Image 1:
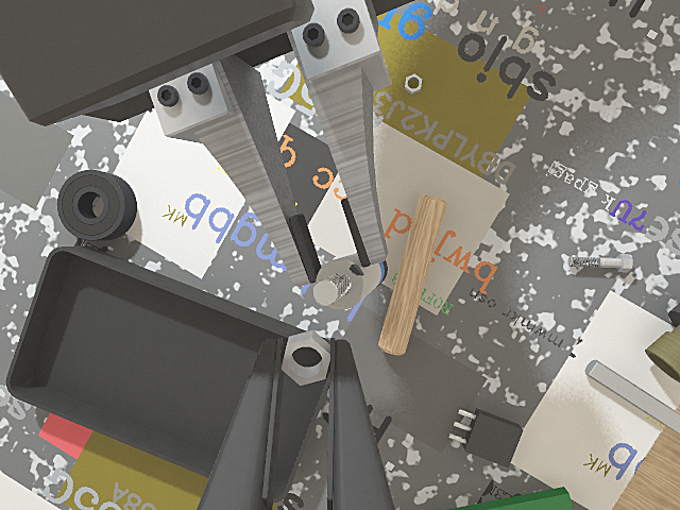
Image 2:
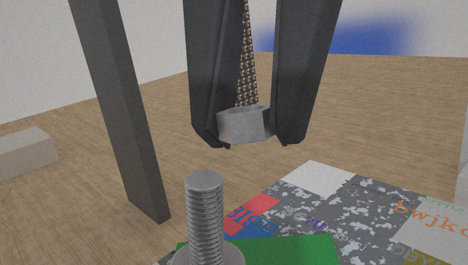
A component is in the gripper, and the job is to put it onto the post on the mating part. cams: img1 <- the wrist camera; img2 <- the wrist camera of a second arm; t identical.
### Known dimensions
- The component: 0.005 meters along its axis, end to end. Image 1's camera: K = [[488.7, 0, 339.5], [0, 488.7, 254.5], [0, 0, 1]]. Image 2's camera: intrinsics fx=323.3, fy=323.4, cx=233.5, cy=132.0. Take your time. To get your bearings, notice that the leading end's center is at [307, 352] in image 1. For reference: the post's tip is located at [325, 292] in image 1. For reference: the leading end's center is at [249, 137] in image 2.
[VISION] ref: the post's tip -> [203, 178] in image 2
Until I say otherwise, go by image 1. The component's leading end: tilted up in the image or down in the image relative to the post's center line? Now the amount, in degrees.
up, 9°
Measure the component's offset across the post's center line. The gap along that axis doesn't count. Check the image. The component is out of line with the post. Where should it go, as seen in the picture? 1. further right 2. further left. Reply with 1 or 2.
1
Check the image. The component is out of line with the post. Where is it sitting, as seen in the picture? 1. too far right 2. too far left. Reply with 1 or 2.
2
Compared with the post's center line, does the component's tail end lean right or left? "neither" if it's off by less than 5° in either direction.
right
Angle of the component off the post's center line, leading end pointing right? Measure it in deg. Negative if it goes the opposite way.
-11
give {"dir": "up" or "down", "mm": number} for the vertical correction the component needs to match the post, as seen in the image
{"dir": "up", "mm": 13.1}
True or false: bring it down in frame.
False
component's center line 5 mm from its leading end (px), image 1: [306, 362]
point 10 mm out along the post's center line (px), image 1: [313, 299]
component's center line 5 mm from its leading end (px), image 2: [245, 109]
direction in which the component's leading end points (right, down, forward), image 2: [0.15, 0.97, 0.20]
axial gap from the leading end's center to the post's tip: 1.7 mm
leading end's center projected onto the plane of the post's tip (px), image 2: [249, 145]
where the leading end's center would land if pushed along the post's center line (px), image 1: [309, 350]
